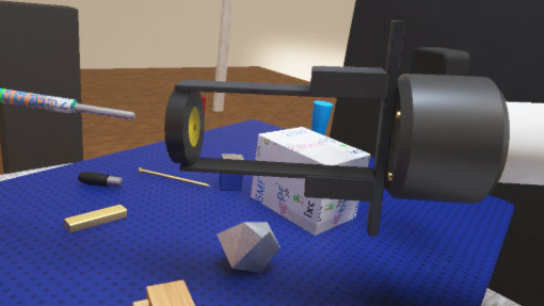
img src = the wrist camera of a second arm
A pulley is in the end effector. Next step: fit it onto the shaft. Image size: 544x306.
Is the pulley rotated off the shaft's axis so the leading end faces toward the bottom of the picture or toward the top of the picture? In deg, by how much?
6° down
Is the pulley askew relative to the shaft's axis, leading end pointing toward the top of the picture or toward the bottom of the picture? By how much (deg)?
6° down
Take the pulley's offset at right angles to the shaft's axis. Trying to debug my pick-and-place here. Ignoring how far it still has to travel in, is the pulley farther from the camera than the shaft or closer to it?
Closer
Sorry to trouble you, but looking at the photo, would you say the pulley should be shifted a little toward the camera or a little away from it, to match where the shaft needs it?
away
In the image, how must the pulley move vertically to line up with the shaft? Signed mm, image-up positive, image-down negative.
+1.7 mm
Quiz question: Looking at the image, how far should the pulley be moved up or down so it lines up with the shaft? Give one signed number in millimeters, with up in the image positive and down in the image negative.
+1.7 mm
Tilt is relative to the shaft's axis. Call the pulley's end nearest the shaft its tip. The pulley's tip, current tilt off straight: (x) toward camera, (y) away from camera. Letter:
y
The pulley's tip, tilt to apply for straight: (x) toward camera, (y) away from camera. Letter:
x
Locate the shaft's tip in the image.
(134, 116)
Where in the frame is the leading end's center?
(177, 125)
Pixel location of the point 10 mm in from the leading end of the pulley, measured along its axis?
(193, 126)
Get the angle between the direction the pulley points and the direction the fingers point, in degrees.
0
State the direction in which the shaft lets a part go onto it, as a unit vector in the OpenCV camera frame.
[-0.99, -0.15, 0.03]
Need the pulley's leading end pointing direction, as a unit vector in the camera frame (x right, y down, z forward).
[-0.99, -0.06, 0.09]
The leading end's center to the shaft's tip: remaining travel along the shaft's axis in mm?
28.8 mm
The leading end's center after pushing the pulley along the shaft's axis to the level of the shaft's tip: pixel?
(130, 118)
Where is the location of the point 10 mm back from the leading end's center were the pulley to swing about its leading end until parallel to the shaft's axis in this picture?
(193, 128)
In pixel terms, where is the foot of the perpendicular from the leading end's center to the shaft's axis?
(180, 123)
